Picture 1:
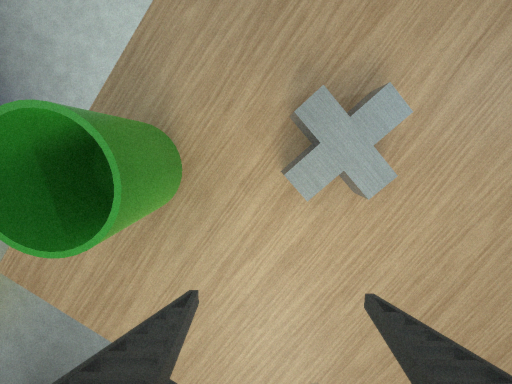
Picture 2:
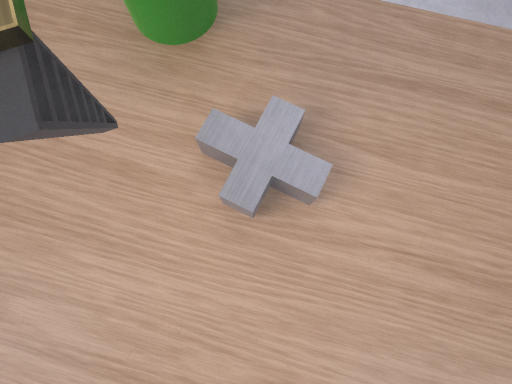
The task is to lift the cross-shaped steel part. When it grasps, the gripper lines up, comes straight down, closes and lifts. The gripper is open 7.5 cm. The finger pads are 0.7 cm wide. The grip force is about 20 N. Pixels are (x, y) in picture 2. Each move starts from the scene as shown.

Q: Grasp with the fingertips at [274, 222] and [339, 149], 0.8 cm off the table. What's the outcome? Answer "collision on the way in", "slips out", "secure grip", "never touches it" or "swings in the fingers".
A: swings in the fingers

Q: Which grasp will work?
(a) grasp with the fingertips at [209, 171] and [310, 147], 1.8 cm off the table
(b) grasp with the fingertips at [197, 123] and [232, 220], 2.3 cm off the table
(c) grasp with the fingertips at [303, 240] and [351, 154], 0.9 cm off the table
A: (a)

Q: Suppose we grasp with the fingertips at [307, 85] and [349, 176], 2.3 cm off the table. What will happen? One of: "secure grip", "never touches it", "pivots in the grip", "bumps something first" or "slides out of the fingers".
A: never touches it

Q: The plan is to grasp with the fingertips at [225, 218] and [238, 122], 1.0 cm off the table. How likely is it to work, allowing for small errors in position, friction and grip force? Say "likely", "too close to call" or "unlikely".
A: too close to call

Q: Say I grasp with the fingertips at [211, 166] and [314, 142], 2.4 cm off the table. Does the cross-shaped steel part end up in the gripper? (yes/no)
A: yes

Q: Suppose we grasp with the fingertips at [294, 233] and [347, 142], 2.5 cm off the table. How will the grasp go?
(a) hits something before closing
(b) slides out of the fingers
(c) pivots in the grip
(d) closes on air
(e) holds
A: c
